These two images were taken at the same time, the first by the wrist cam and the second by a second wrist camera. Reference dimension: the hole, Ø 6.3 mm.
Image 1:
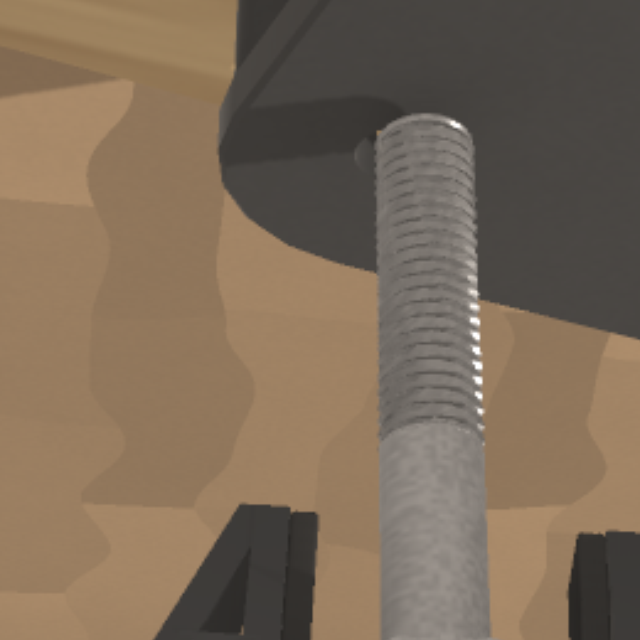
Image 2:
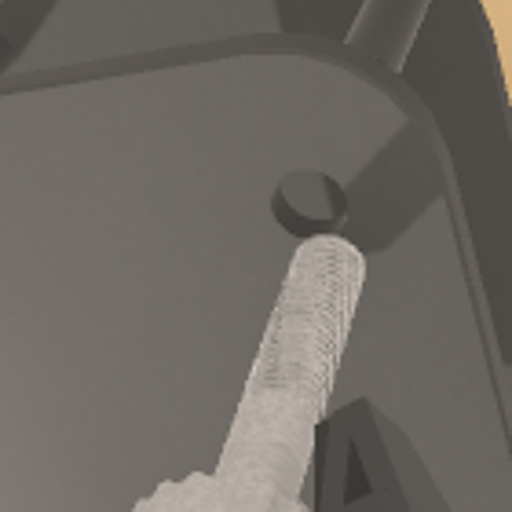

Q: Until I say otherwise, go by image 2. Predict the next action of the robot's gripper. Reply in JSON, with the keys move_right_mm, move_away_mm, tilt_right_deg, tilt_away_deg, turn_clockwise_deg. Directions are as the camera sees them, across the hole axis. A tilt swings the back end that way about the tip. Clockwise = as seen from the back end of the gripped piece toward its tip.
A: {"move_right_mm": -3.3, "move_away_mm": -3.2, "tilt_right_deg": -2, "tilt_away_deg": -2, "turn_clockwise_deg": 0}
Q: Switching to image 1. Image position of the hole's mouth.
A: [405, 156]
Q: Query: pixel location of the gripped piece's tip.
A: [424, 141]
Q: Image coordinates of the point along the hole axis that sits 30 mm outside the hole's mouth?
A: [406, 602]
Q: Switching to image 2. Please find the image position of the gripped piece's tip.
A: [329, 265]
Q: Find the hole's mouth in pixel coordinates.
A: [309, 205]
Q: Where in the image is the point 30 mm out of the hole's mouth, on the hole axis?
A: [215, 410]
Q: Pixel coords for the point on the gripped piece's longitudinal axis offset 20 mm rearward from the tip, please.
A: [280, 413]
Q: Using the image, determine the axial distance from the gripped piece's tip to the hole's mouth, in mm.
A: 1.9 mm
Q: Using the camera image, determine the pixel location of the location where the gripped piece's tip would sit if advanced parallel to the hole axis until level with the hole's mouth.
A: [334, 253]
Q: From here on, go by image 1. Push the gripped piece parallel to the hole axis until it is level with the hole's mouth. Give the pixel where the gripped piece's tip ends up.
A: [424, 114]
